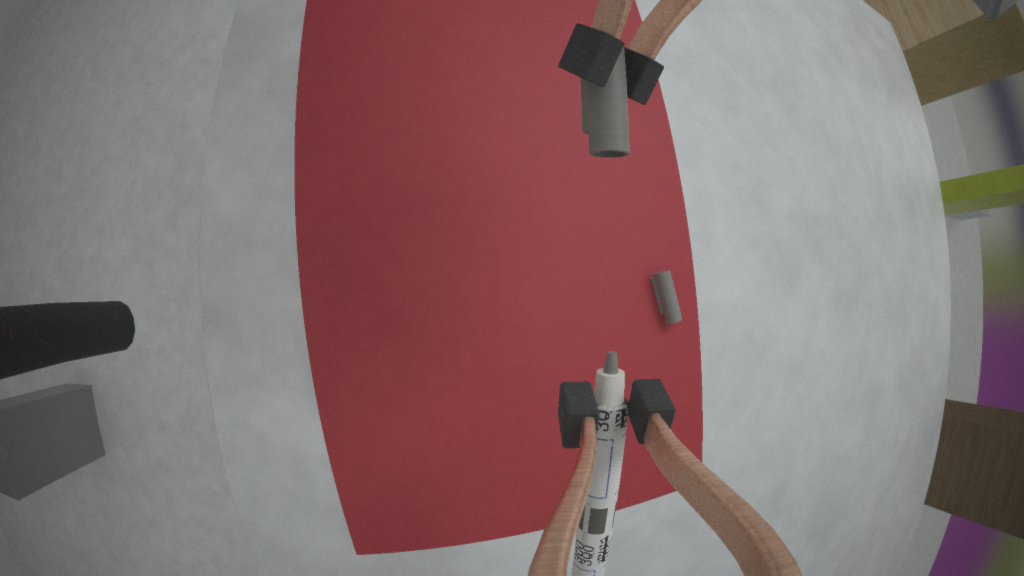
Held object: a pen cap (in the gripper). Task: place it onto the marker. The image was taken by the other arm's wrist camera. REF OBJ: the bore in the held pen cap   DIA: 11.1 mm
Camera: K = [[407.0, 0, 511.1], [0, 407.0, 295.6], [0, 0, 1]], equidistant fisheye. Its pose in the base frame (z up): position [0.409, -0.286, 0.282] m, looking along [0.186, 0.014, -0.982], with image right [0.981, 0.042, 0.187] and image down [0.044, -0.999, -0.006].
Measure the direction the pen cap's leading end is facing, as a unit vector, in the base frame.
[0.07, -0.99, -0.15]

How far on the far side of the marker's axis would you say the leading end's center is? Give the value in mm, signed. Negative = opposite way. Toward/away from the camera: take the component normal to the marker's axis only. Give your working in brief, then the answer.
Leading end at (609, 154), marker at (611, 352)
Gap along the axis ≈ 65.3 mm
Pushed straight on, it lands at (605, 347)
Its miss has a component of 4.5 px to the far side
Scale that way ≈ 0.81 px/mm
Offset = 4.5 / 0.81 = 5.6 mm
So: 5.6

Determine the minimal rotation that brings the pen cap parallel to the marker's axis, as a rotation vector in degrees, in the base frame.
[0, 0, 0]

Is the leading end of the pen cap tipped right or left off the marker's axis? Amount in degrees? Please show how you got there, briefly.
Leading end at (609, 154)
20 mm back along its center line: (607, 98)
If it were straight, that would be at (607, 98)
The difference has a component of 0.0 px left
At about 2.94 px/mm, that's 0.0 / 2.94 = 0.0 mm
Its back end leans asin(0.0 / 20) = 0° that way
So: 0 degrees

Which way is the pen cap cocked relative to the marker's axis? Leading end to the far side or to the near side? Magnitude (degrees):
0 degrees

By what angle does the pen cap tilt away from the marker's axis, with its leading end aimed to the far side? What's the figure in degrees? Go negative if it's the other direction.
0
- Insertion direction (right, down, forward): [0.00, 0.99, 0.15]
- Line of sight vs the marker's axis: 74 degrees
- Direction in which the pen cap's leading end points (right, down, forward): [0.00, 0.99, 0.15]
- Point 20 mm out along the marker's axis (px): (614, 292)
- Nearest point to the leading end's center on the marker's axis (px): (615, 151)
